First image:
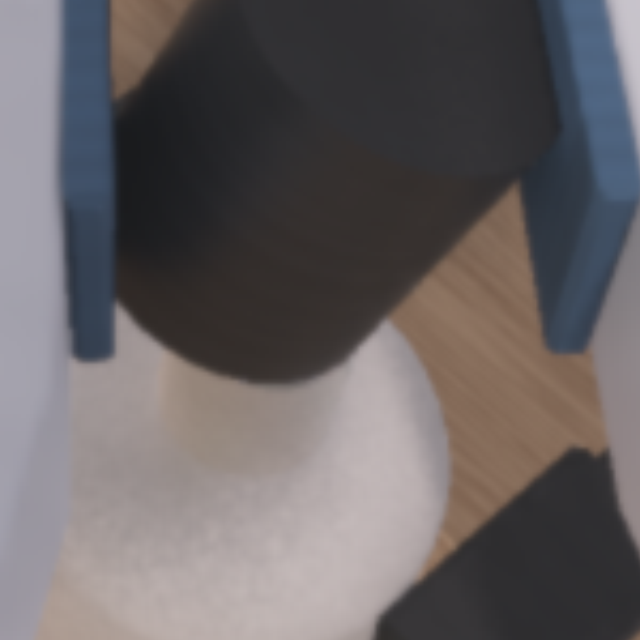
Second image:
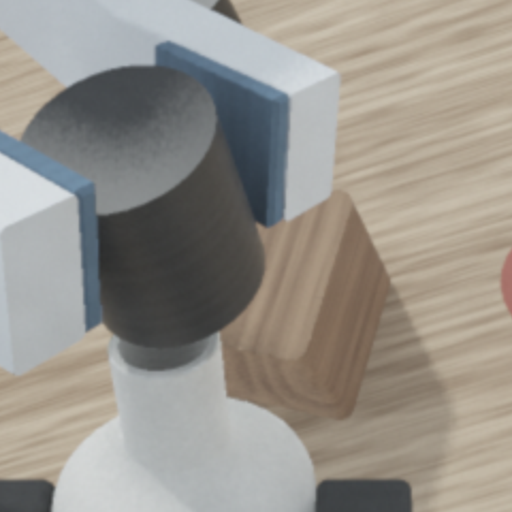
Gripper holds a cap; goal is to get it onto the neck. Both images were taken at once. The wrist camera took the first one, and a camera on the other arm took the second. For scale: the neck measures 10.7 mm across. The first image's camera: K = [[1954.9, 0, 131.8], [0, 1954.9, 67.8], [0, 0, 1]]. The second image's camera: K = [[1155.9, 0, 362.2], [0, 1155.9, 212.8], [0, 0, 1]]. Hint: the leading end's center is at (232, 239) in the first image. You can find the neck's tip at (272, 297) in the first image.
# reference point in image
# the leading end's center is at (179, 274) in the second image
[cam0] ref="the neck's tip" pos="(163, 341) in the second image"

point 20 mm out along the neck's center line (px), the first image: (326, 98)
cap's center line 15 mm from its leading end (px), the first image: (364, 71)
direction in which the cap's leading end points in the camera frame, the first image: [-0.37, 0.58, 0.73]
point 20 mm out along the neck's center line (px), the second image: (138, 162)
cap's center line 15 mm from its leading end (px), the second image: (131, 170)
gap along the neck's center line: 0.63 cm
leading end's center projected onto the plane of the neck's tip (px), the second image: (185, 326)
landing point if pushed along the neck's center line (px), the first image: (219, 295)

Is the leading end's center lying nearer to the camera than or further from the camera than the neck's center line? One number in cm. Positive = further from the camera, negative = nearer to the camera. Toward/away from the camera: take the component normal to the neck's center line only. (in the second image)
+0.18

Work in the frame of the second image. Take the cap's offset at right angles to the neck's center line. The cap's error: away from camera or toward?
Away from the camera.

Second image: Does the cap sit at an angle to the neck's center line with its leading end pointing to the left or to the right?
right

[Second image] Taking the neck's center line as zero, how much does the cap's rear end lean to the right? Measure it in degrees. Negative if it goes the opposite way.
-11

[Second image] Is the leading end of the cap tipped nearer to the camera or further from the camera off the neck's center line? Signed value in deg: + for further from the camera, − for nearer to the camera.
+15

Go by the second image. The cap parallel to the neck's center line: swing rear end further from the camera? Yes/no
yes

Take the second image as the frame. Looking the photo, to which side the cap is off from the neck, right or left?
Right

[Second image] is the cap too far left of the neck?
no
